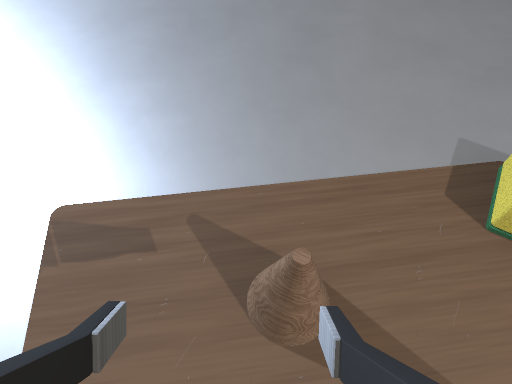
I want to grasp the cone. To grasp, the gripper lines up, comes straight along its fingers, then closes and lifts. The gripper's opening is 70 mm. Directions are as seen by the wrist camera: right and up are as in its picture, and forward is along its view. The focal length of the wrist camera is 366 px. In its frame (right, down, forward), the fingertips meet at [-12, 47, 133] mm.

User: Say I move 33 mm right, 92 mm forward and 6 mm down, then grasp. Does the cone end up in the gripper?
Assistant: Yes.
